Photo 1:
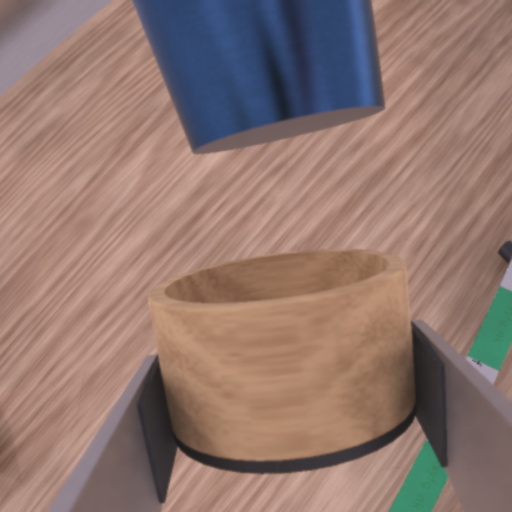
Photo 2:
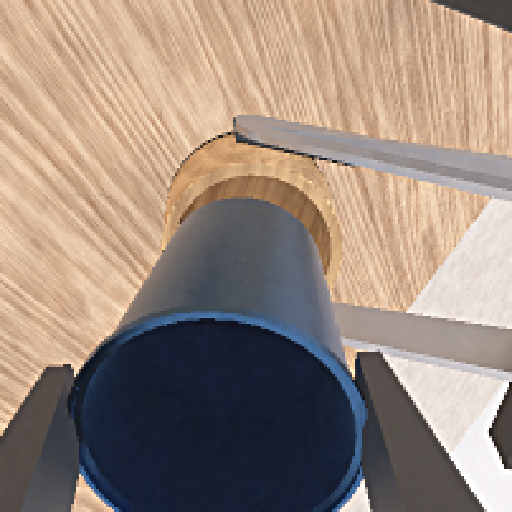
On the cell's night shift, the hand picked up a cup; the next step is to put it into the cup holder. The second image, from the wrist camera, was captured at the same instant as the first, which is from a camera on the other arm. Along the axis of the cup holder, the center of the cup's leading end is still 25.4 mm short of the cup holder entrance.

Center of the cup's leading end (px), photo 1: (288, 129)
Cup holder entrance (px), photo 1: (276, 273)
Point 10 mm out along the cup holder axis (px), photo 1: (268, 219)
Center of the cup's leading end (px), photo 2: (243, 271)
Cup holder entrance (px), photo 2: (252, 253)
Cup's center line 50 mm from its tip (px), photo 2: (223, 404)
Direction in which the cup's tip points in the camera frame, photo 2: [0.05, -0.63, 0.77]
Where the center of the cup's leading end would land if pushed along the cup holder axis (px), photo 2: (241, 229)
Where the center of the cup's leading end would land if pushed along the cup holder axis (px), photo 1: (306, 265)
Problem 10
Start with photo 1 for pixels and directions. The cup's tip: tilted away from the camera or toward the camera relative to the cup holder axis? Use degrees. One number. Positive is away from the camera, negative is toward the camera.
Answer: -4
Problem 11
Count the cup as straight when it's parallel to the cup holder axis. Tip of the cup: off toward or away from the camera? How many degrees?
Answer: Toward, 4°
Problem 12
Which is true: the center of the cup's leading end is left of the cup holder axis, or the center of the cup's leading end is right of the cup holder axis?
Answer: Right
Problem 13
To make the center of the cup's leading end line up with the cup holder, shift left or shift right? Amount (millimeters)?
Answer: Left, 5.7 mm
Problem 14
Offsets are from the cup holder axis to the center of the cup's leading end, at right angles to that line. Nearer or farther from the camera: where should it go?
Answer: nearer
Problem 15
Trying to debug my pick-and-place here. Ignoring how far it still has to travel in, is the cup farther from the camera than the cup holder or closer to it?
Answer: Farther
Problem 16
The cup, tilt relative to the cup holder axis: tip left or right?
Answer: Right
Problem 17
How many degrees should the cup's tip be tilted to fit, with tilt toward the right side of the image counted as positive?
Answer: -6°
